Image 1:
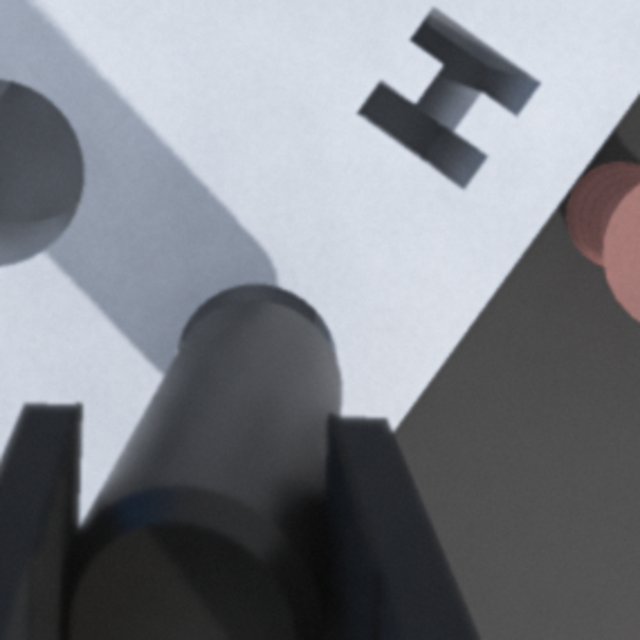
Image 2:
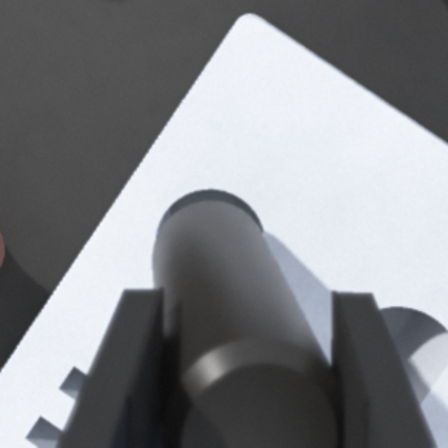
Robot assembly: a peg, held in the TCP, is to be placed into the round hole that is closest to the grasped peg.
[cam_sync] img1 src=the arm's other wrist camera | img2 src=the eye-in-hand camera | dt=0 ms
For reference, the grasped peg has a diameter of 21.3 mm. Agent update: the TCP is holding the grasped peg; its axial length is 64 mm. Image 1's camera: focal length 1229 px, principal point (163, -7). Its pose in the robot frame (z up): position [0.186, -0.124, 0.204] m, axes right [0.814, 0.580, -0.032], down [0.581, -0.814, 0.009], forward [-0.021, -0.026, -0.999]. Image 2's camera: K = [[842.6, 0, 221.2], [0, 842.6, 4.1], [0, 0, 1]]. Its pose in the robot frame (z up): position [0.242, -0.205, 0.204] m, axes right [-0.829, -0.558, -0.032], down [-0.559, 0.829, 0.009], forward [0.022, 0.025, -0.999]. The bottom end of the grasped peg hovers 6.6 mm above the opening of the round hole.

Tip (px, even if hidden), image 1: (258, 380)
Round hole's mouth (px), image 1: (256, 364)
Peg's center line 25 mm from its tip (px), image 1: (237, 450)
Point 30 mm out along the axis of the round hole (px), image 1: (268, 450)
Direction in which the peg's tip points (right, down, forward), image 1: [0.17, 0.01, 0.99]
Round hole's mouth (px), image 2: (210, 244)
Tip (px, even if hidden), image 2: (208, 254)
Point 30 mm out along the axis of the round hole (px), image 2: (201, 299)
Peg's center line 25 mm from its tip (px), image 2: (222, 305)
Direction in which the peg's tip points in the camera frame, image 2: [-0.10, -0.02, 0.99]
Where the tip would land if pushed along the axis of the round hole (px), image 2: (210, 244)
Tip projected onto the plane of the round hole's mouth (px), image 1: (256, 364)

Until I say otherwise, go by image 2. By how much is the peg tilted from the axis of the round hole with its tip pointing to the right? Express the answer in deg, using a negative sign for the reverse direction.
-7.8
